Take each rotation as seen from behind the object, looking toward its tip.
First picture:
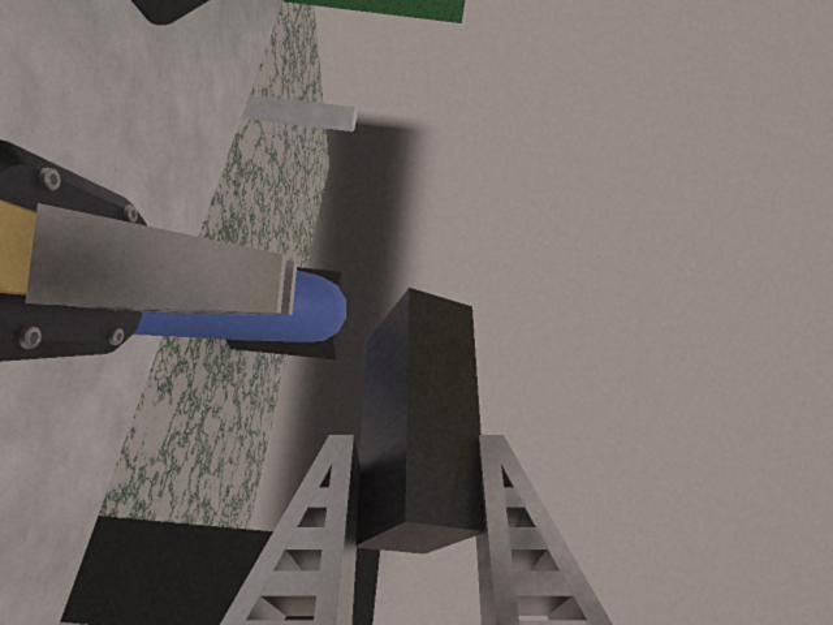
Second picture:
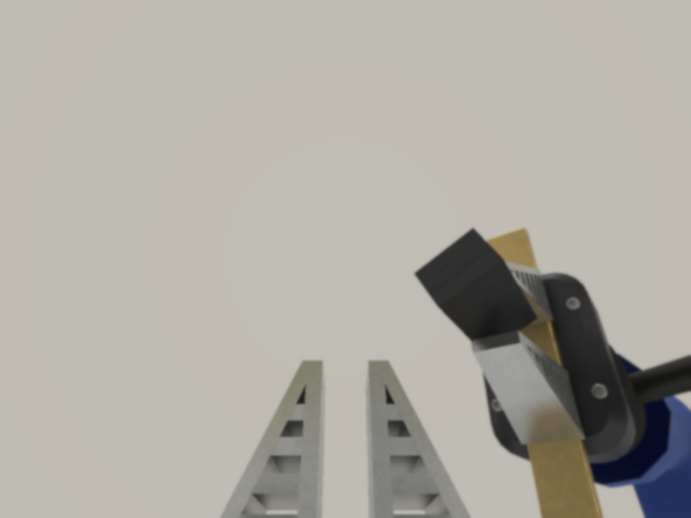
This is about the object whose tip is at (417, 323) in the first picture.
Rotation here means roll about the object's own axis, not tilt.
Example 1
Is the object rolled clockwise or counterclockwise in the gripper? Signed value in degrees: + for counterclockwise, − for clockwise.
-26.3
